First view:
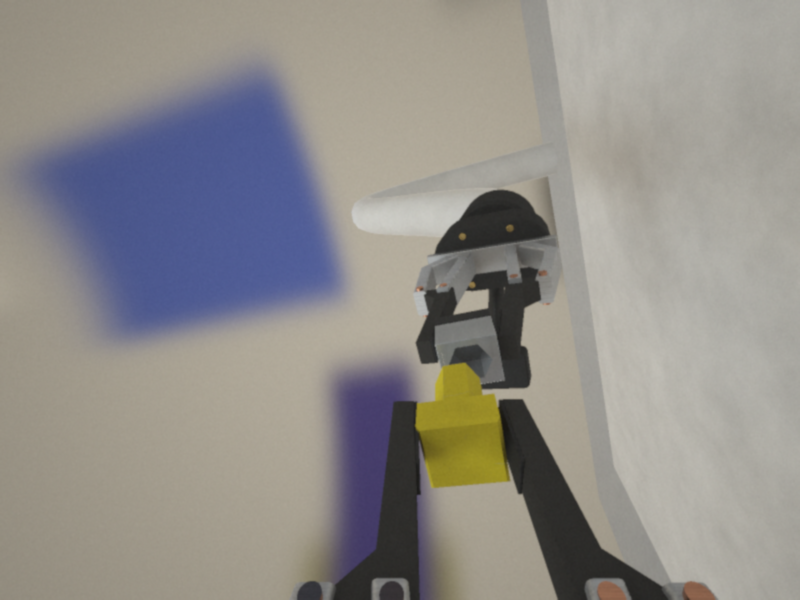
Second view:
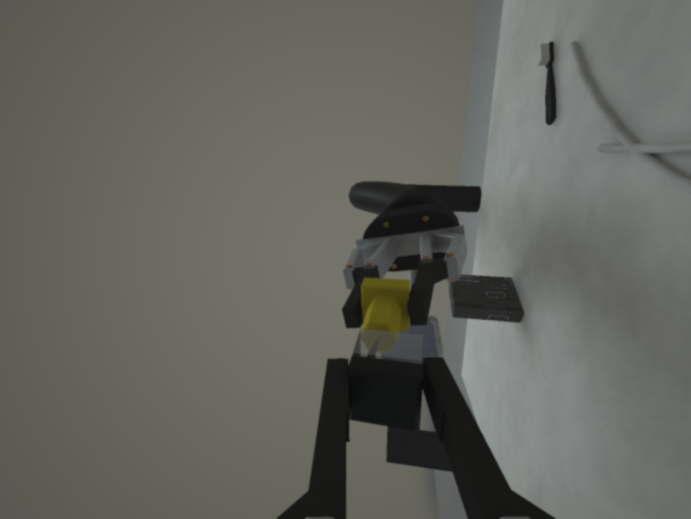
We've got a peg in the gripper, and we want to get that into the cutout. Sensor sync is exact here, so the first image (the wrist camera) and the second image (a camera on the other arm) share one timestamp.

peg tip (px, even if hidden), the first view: (457, 379)
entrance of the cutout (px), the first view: (470, 362)
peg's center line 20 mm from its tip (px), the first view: (460, 412)
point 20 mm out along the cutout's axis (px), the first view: (474, 391)
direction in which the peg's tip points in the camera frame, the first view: [0.10, -0.36, 0.93]
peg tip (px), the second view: (378, 339)
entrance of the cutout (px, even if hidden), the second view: (390, 354)
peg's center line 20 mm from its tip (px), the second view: (383, 316)
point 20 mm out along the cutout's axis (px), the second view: (394, 328)
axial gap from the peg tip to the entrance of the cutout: 8.8 mm
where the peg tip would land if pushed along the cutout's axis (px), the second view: (375, 350)
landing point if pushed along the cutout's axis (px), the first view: (455, 367)
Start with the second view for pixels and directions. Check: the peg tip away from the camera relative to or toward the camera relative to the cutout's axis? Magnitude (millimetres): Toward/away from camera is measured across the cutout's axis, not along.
0.2 mm toward
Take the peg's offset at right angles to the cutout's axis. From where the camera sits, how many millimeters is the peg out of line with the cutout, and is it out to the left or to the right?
6.3 mm, to the left
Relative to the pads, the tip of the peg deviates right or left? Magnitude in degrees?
4 deg right
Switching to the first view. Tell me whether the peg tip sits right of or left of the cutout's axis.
left
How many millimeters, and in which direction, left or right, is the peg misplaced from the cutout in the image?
6.1 mm, left
